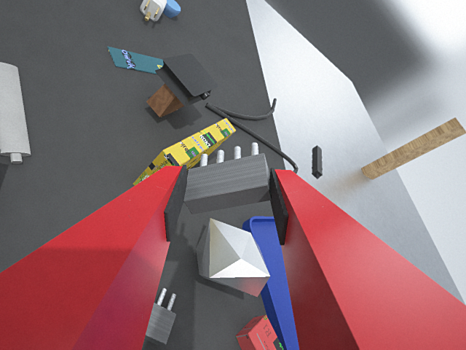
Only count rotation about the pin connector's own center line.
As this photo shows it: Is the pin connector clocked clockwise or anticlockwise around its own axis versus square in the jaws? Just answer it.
anticlockwise
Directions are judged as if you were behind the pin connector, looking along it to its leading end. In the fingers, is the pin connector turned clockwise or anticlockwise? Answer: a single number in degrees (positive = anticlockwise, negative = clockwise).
17.9
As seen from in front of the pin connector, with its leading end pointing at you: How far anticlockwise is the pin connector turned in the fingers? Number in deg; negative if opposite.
-17.9
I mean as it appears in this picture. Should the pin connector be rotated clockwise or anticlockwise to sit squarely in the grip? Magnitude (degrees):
clockwise, 17.9°
